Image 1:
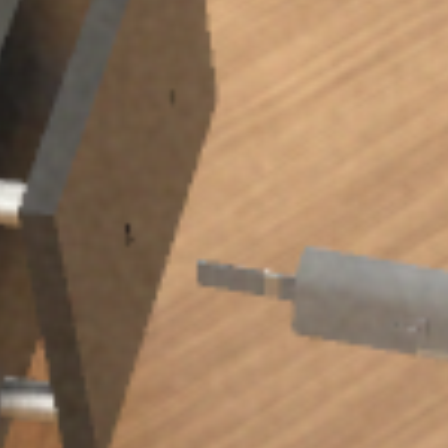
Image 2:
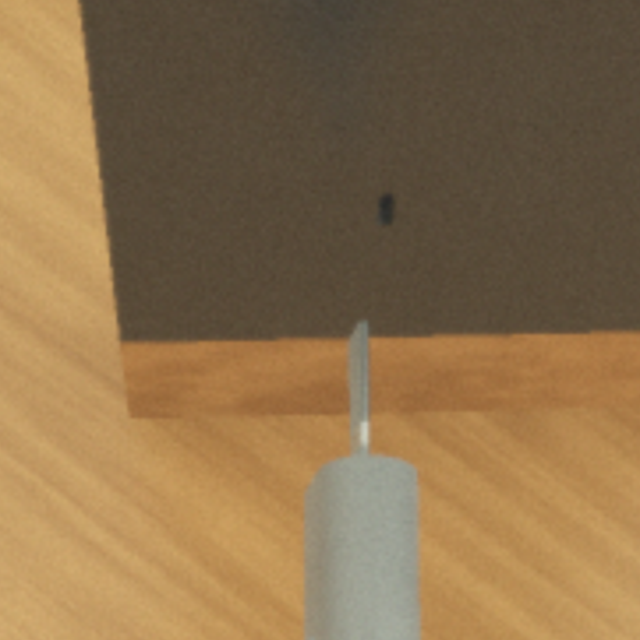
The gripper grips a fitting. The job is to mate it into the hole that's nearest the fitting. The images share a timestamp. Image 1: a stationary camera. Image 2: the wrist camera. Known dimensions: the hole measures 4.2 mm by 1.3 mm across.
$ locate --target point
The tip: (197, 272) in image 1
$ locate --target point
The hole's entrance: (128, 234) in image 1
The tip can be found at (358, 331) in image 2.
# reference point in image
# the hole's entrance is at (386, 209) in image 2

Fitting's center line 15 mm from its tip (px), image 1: (319, 293)
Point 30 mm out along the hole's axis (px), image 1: (373, 261)
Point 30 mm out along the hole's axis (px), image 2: (407, 571)
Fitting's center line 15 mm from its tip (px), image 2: (360, 515)
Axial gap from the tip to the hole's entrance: 8.8 mm
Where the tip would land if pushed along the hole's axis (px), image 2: (353, 231)
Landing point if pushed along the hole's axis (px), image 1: (126, 264)

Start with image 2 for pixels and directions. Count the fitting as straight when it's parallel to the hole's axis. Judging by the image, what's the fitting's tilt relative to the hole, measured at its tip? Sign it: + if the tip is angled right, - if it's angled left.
2°

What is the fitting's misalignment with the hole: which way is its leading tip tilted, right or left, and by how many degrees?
Right, 2 degrees

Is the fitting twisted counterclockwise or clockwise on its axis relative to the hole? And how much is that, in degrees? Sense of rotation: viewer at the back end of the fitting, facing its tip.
Unclear from this view: somewhere between 18° clockwise and 12° counterclockwise. I'd look again from closer, or from another side.

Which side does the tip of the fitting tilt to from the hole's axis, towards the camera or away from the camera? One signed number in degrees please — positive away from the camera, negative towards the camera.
-3

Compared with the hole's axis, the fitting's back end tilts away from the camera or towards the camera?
Away

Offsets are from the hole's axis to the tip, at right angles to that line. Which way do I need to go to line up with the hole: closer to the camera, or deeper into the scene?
Closer to the camera.

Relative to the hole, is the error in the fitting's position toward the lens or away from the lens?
Away from the lens

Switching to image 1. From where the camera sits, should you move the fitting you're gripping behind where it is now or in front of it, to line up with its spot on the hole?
In front
